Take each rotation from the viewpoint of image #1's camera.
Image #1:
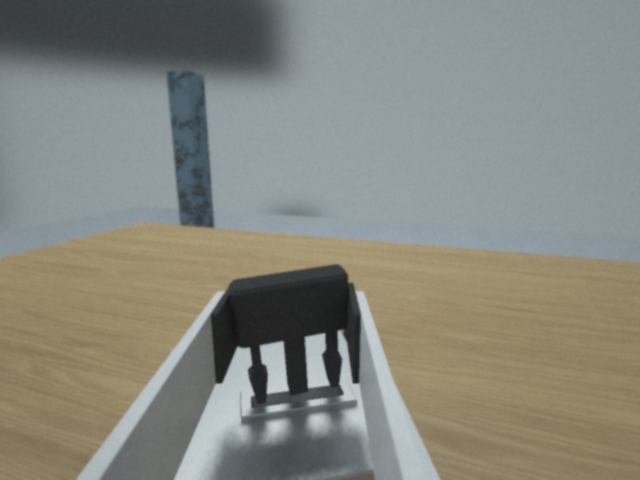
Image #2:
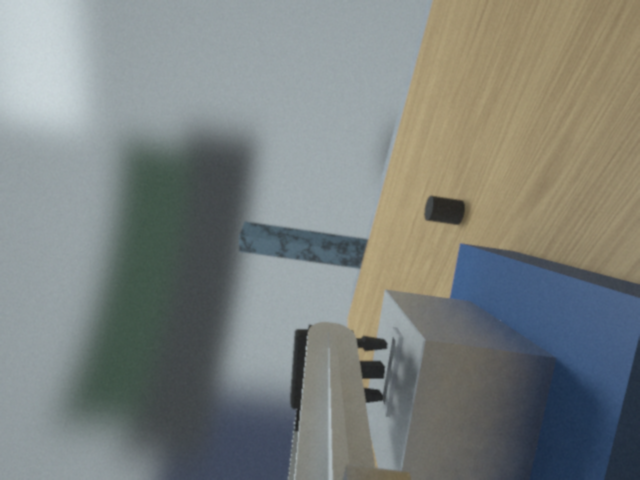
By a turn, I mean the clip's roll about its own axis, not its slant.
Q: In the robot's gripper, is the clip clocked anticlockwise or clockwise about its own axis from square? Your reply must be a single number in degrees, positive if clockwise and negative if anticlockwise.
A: -14.9
